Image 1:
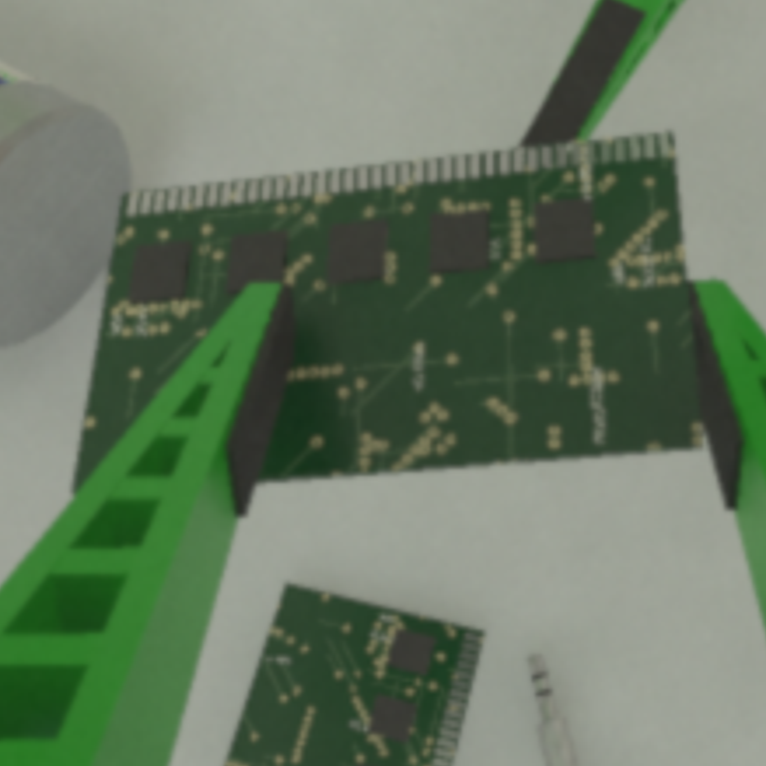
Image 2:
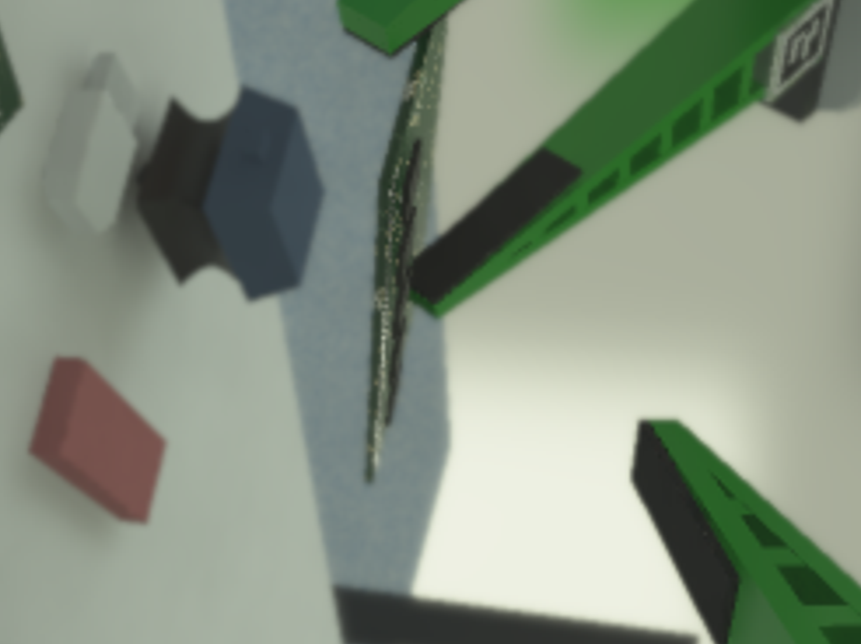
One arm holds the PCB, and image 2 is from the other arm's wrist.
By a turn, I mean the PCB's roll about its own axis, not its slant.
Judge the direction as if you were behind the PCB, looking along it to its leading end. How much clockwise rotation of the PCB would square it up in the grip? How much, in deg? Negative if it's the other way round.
+10
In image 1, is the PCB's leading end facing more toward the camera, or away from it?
away
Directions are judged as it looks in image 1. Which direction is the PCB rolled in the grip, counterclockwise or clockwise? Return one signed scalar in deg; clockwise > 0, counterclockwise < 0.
-10
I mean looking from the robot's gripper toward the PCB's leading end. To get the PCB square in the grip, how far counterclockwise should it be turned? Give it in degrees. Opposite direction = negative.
-10
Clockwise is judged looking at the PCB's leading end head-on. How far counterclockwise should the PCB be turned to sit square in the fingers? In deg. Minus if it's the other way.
+10
